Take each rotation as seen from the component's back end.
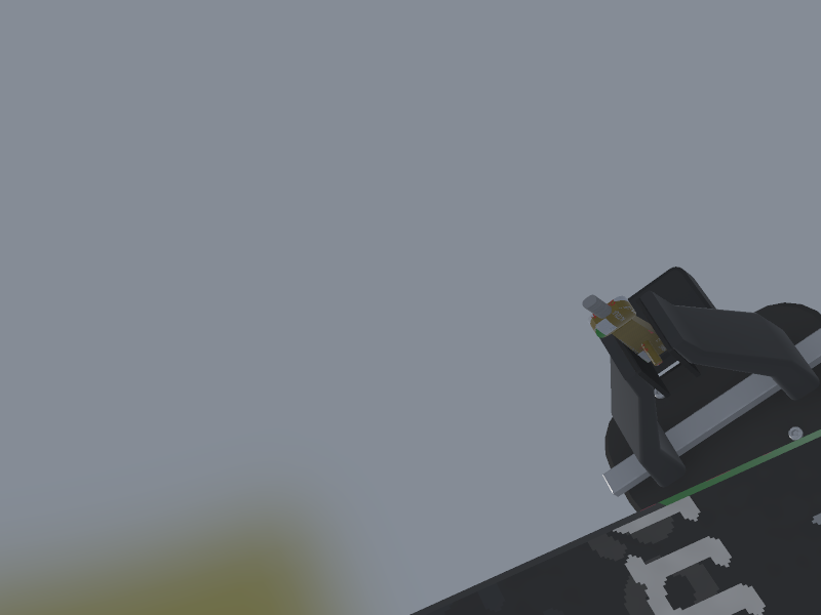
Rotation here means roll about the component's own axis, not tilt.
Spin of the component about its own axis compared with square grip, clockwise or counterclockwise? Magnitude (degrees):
0 deg
